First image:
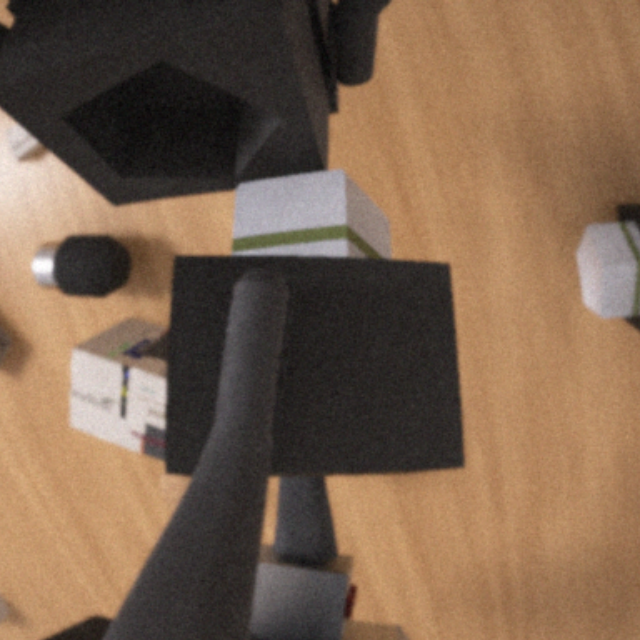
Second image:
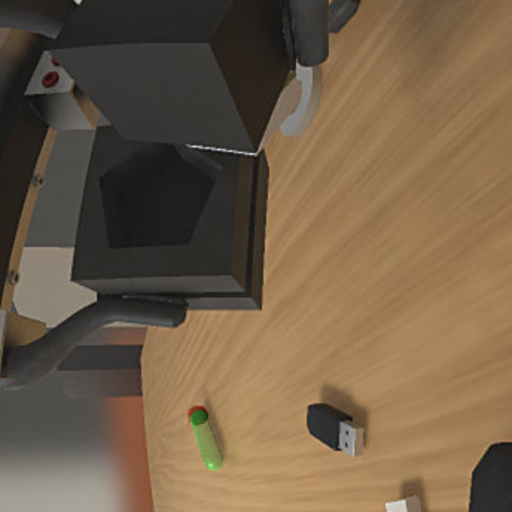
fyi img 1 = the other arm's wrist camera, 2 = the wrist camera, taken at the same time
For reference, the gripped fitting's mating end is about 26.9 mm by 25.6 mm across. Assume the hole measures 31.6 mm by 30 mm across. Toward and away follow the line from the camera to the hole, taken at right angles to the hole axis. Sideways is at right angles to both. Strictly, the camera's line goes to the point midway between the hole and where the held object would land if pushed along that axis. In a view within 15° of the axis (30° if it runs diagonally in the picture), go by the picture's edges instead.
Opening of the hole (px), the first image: [171, 134]
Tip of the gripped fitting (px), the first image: [306, 210]
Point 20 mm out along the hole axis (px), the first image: [153, 259]
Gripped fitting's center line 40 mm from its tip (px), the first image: [309, 451]
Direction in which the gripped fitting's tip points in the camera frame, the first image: [-0.03, -0.99, 0.16]
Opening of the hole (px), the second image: [154, 191]
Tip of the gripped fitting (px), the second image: [239, 111]
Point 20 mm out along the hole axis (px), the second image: [119, 150]
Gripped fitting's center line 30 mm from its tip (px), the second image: [199, 17]
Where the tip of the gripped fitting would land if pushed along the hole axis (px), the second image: [243, 122]
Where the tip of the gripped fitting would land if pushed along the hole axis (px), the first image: [307, 184]
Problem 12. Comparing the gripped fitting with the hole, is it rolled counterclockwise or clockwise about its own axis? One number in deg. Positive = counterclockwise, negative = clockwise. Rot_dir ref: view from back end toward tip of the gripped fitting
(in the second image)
-14
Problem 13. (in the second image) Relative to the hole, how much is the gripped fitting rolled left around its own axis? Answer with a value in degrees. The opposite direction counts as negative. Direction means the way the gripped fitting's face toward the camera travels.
14
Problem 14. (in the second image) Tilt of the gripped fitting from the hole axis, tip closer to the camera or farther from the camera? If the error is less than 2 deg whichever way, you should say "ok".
Closer
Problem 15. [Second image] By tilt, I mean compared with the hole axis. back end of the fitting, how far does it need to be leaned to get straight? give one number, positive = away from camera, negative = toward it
-4°
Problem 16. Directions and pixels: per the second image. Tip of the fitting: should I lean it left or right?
Left.
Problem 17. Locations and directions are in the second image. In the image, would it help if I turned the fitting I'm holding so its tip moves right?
No
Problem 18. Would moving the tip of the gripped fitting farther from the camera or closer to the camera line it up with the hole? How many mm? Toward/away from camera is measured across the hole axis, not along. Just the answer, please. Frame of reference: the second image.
Closer, 4.5 mm
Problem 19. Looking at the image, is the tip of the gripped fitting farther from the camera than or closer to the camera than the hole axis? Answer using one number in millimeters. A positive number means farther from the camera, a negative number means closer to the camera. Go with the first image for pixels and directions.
13.3
